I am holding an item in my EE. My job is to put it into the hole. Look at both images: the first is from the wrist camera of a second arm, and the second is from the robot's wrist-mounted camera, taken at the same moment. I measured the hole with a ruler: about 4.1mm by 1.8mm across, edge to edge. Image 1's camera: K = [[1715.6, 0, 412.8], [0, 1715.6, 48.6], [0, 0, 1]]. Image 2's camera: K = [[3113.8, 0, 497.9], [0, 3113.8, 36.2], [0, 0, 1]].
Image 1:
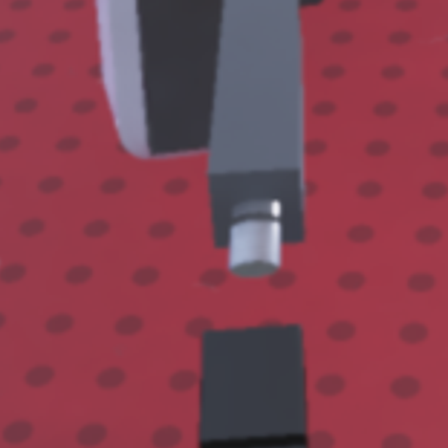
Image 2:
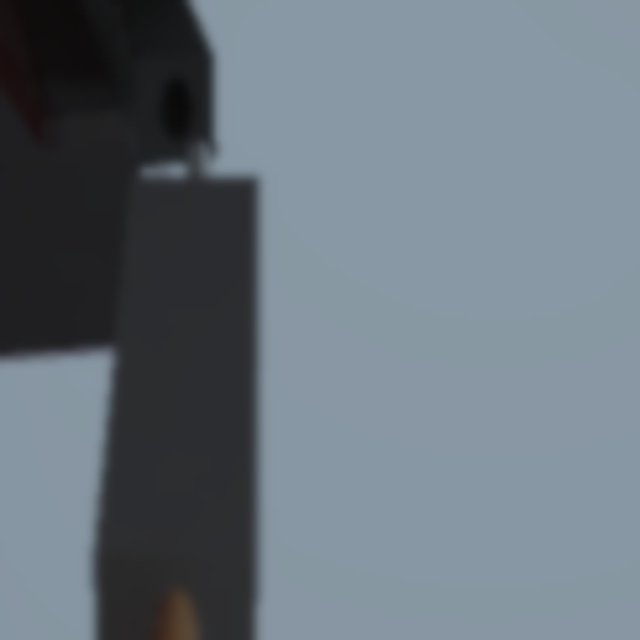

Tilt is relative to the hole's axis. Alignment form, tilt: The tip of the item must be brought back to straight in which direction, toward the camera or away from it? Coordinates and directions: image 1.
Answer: The tip must be brought back 9.8° away from the camera.
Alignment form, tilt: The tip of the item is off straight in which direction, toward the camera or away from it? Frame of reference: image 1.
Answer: The tip is off straight by 9.8° toward the camera.
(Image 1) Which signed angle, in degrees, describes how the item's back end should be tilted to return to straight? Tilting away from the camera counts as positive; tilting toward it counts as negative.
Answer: -9.8°
